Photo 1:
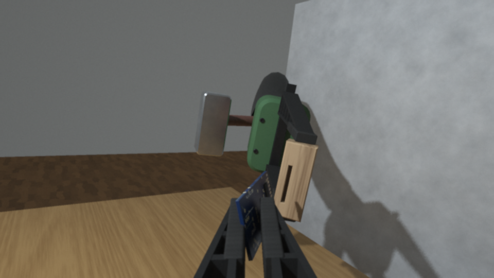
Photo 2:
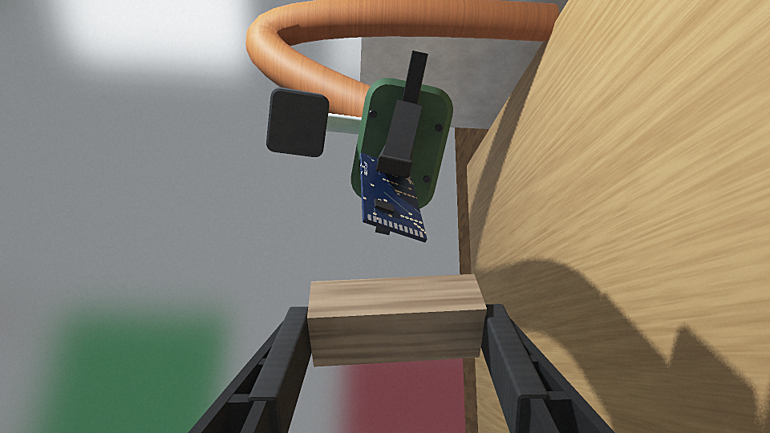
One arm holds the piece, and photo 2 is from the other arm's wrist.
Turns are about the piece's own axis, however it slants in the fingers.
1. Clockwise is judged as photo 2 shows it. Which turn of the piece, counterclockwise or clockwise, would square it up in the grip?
Counterclockwise
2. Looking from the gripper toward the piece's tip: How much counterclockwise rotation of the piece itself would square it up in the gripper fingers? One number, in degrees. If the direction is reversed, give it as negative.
-11
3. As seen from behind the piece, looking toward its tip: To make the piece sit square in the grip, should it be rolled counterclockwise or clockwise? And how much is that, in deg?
11° clockwise
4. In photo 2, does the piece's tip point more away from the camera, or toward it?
Toward
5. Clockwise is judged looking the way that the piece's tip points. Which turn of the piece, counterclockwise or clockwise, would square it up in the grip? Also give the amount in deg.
11° clockwise
